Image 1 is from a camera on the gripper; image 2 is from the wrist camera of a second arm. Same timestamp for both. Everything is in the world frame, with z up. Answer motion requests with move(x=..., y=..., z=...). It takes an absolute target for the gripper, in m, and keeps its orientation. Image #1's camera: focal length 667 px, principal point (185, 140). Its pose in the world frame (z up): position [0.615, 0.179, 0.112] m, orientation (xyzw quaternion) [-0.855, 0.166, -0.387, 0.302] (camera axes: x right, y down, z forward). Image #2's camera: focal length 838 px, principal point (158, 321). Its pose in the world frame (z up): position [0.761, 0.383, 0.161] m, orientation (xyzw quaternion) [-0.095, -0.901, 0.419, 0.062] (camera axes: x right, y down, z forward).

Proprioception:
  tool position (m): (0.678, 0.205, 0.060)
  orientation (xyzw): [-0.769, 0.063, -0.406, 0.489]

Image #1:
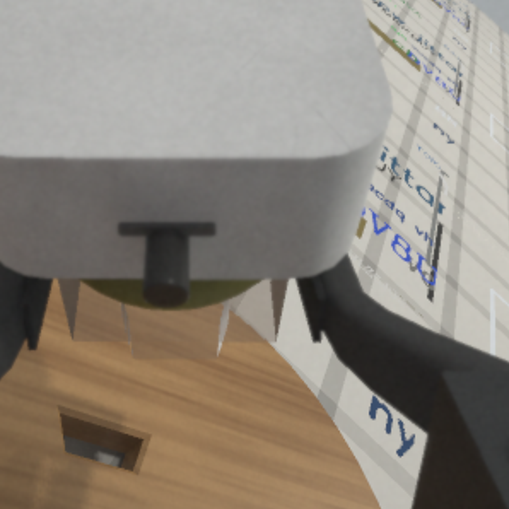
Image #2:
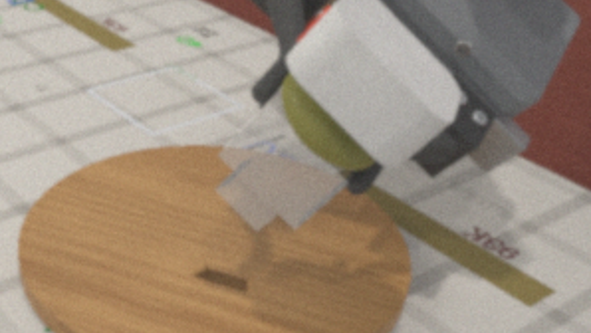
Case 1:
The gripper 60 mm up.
move(x=0.678, y=0.205, z=0.120)
